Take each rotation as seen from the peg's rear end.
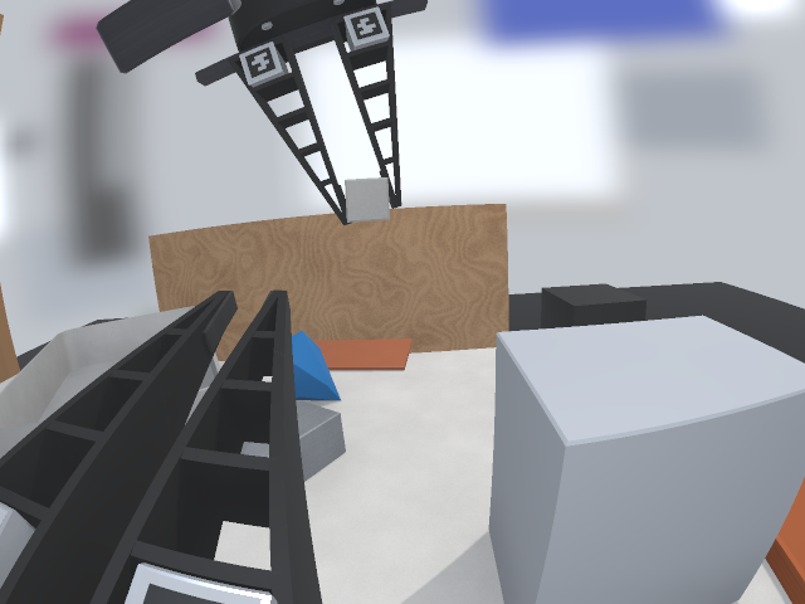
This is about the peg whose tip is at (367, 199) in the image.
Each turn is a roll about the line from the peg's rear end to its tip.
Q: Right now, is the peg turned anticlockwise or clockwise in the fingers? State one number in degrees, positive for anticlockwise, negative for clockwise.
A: +15.9
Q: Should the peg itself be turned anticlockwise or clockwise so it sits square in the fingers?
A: clockwise
